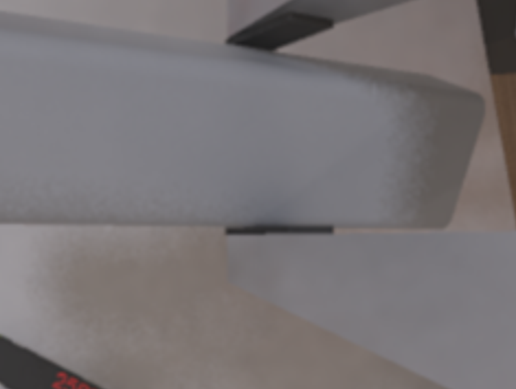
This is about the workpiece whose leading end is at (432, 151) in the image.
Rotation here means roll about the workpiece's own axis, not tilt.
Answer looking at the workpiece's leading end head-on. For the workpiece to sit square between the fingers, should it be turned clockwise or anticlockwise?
clockwise
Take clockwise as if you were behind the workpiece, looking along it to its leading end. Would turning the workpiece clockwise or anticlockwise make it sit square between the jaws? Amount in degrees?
anticlockwise, 24°
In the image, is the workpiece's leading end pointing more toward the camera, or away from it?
away
